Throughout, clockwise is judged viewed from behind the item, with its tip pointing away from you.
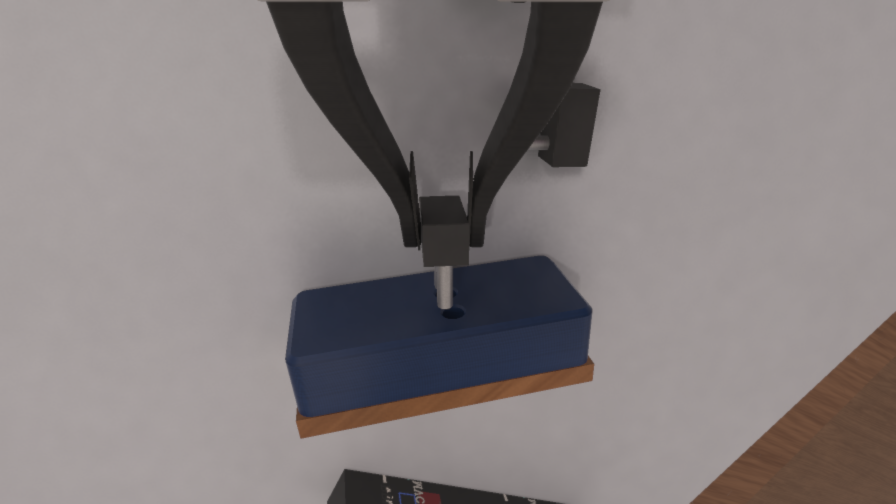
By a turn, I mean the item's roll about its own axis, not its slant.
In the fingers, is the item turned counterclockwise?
yes
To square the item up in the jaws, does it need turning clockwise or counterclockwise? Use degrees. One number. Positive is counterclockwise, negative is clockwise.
-6
